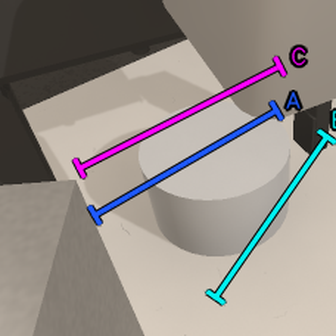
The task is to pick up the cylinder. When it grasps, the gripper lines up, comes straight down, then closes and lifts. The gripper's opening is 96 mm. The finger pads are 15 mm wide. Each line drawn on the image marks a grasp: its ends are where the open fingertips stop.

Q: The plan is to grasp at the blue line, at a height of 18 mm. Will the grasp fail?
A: No
